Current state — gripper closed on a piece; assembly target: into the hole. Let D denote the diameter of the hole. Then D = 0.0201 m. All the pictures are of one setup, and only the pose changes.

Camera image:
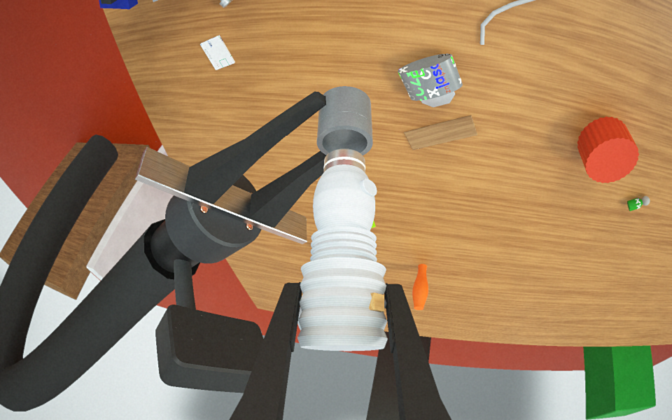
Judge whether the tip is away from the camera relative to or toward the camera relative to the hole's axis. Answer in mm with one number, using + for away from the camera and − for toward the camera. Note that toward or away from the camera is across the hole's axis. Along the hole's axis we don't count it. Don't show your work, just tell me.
0.0
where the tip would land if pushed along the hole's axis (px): [344, 143]

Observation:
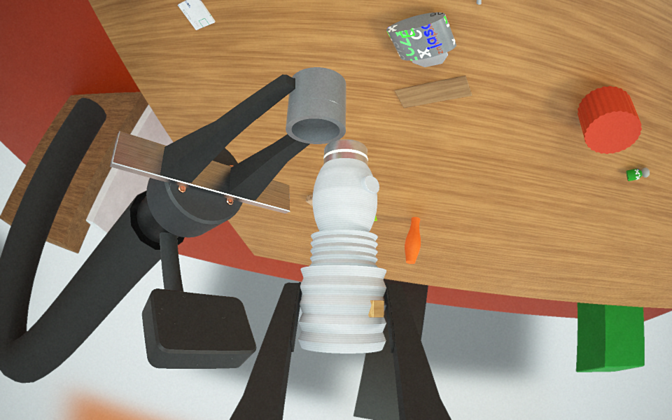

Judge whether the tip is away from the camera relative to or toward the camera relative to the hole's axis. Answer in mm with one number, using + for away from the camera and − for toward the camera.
0.2
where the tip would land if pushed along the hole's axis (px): [345, 131]
